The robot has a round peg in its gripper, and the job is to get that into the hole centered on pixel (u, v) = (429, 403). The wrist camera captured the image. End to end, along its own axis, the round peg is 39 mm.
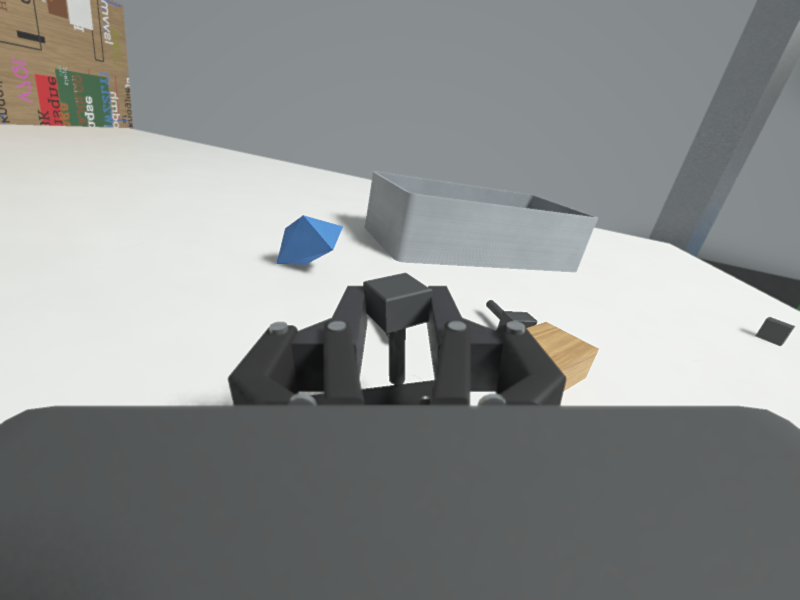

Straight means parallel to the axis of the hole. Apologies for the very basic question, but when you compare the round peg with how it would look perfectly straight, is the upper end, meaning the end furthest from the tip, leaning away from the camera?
No

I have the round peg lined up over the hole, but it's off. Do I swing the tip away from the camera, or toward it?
Toward the camera.

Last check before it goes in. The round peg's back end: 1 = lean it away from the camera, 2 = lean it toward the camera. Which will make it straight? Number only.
1

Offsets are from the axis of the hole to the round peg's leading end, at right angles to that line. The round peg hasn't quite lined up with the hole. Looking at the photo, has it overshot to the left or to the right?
It has overshot to the left.

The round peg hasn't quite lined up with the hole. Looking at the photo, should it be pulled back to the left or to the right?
It should be pulled back to the right.

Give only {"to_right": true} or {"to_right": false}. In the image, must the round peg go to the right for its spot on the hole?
{"to_right": true}

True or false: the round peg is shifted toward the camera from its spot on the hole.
False

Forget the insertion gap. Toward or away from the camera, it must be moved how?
Toward the camera

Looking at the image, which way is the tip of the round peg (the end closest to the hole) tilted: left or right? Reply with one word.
right

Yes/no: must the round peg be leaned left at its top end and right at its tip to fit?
no
